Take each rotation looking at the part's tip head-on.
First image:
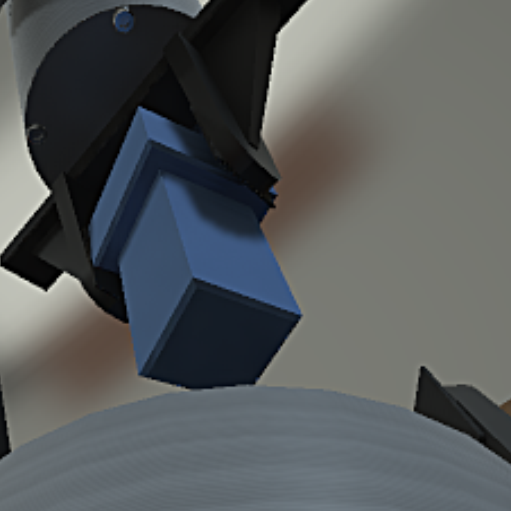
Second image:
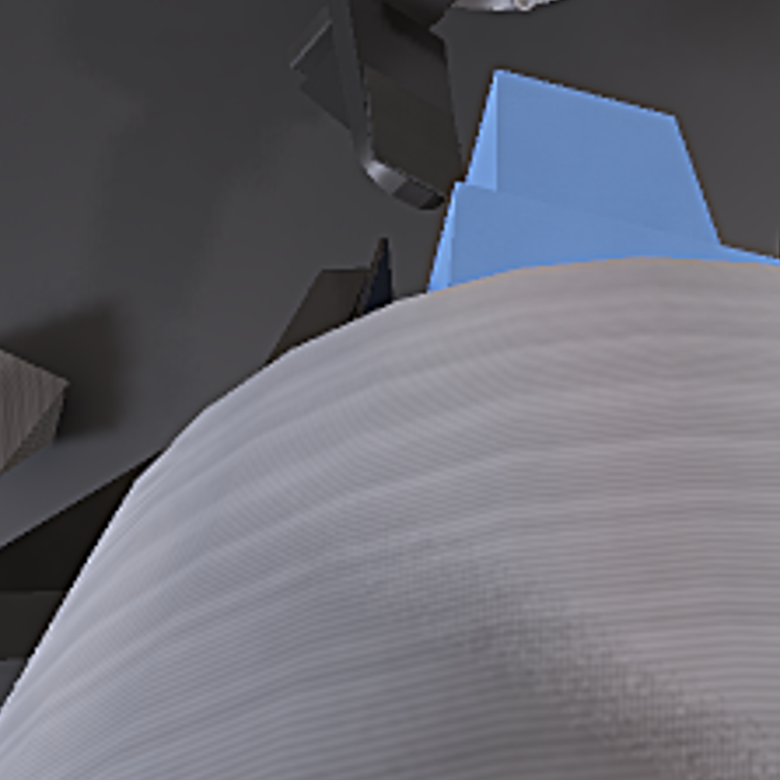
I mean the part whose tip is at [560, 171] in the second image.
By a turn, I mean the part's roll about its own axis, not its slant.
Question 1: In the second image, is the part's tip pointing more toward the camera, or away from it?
away

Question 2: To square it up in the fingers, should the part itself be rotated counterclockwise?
no

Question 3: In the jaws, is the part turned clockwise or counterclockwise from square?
counterclockwise
